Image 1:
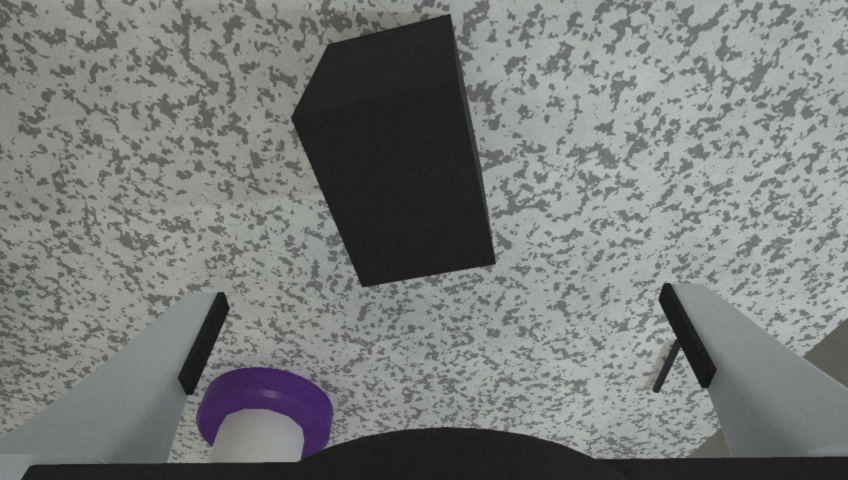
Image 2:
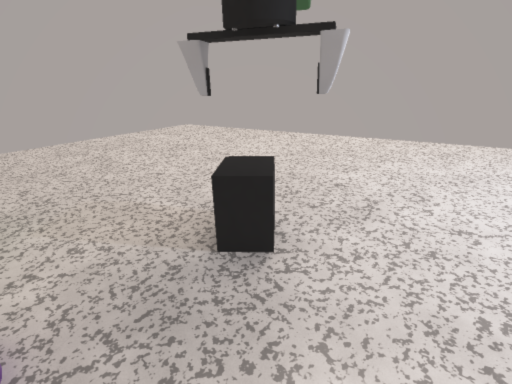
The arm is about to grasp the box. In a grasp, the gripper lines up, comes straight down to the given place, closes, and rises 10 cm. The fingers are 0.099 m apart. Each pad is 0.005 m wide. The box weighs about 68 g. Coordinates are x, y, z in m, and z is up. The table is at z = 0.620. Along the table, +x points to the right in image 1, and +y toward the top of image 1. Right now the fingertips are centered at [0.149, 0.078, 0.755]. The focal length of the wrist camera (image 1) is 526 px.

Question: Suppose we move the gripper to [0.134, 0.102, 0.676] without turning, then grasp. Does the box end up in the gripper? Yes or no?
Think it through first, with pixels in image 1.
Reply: Open fingertips: [238, 78] and [546, 68]
Their height above the table: 0.056 m
Way in: clear.
The fingers overlap it by 0.016 m from their tips.
They meet a corner or a slope.
That's too steep for friction to hold.
Answer: No
